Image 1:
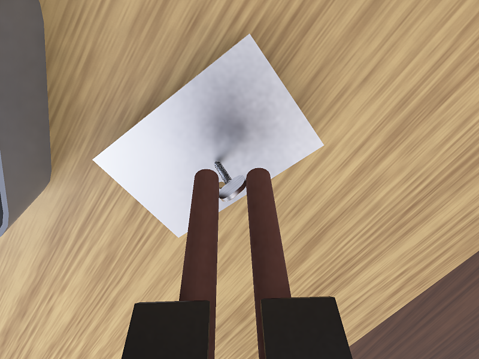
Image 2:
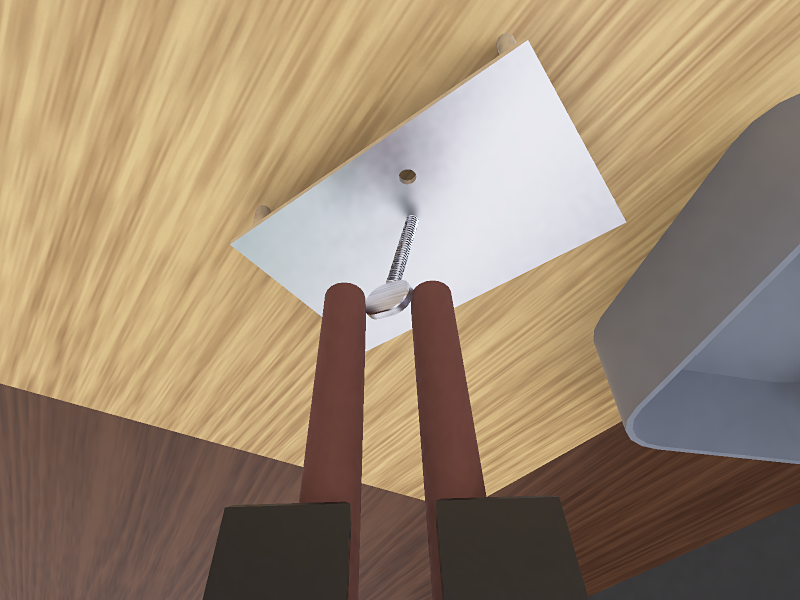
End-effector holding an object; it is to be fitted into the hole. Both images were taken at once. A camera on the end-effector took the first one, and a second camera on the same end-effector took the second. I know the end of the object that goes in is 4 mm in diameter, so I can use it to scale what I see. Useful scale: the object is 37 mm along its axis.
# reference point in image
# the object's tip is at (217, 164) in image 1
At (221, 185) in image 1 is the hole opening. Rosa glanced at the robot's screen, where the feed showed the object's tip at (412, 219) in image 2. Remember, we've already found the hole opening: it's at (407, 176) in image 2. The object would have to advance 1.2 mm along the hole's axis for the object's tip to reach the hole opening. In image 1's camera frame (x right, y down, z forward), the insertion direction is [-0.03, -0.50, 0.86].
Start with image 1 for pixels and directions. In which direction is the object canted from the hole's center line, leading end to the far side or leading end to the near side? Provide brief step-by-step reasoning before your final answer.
Leading end at (217, 164)
30 mm back along its center line: (232, 187)
If it were straight, that would be at (215, 194)
The difference has a component of 6.3 px to the near side
At about 1.84 px/mm, that's 6.3 / 1.84 = 3.4 mm
Its rear end leans asin(3.4 / 30) = 7° that way, so its leading end points to the far side
=> far side

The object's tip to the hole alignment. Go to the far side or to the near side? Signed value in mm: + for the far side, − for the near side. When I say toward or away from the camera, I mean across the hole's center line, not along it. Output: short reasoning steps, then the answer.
Image 1: leading end at (217, 164), hole at (221, 185)
Image 2: leading end at (412, 219), hole at (407, 176)
Let g be the gap along the axis, d the offset away from image 1's camera, and s the offset to the right in image 1
s ≈ -2.8 mm
In image 1 it looks -11.5 mm out along the axis: 0.52 g + 0.86 d + 0.01 s = -11.5
In image 2 it looks 12.7 mm out along the axis: 0.55 g - 0.82 d - 0.13 s = 12.7
Solving: g = 1.3 mm, d = -14.1 mm
=> 14.1

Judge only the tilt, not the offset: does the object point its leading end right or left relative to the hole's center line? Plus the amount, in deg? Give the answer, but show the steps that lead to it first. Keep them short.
Leading end at (217, 164)
30 mm back along its center line: (232, 187)
If it were straight, that would be at (215, 194)
The difference has a component of 15.9 px right
At about 2.17 px/mm, that's 15.9 / 2.17 = 7.3 mm
Its rear end leans asin(7.3 / 30) = 14° that way, so its leading end points left
=> 14 deg left

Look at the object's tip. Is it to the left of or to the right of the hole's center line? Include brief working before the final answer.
Leading end at (217, 164), hole at (221, 185)
Gap along the axis ≈ 1.2 mm
Pushed straight in, it lands at (217, 163)
Its miss has a component of 5.0 px left
Scale that way ≈ 1.8 px/mm
Offset = 5.0 / 1.8 = 2.8 mm
=> left
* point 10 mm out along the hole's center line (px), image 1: (221, 195)
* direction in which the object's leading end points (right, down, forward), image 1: [-0.28, -0.40, 0.87]
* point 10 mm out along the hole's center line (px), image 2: (409, 197)
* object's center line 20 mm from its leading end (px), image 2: (397, 267)
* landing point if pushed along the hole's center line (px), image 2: (412, 217)
